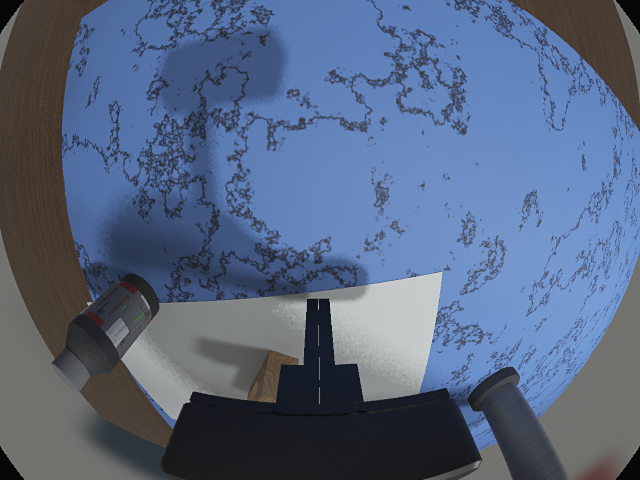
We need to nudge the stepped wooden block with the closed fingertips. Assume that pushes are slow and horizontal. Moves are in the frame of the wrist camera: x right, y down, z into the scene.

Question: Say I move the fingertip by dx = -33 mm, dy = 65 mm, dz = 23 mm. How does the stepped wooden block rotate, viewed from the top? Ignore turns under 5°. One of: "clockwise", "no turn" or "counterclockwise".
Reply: no turn

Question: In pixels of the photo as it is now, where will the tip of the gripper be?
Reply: (281, 366)

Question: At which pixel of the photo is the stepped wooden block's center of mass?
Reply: (272, 384)

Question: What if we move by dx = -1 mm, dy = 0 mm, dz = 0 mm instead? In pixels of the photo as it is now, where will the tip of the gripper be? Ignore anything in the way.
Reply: (317, 305)
